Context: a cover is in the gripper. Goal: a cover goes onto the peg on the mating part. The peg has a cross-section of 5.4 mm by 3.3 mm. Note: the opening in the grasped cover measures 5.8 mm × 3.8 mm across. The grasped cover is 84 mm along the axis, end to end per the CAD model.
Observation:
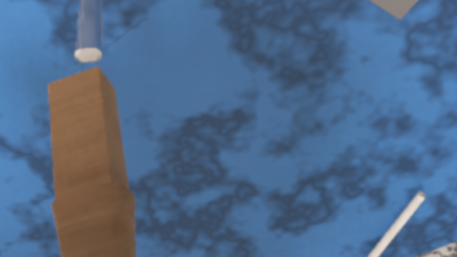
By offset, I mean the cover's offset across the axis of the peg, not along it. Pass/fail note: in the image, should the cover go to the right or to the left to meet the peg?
To the right
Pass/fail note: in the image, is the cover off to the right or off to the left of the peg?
Off to the left
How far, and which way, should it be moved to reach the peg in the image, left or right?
0.8 mm right
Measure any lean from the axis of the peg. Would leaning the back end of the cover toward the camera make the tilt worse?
No
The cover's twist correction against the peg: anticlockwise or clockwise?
The twist correction is clockwise.
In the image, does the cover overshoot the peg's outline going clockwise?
No.
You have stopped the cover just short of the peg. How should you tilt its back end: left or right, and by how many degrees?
Left, 7°
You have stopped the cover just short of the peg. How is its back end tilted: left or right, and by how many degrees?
Right, 7°
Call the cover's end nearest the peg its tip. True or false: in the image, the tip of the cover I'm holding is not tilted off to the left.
False
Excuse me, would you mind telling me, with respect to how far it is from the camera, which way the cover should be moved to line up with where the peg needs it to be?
Farther from the camera
